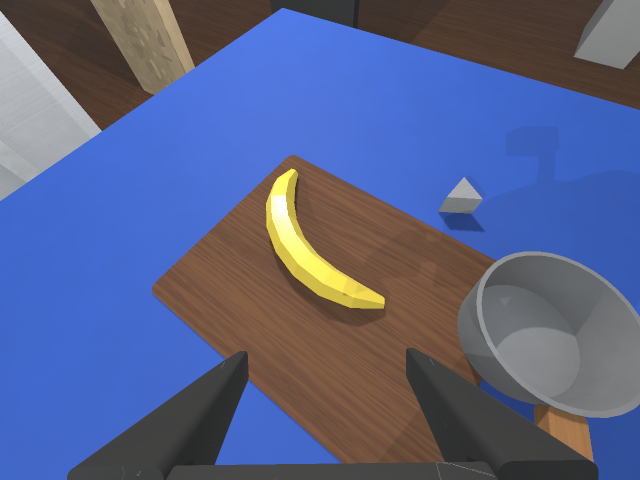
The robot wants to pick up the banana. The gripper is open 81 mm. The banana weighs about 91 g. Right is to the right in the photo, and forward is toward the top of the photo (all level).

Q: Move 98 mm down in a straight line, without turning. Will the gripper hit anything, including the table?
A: Yes.
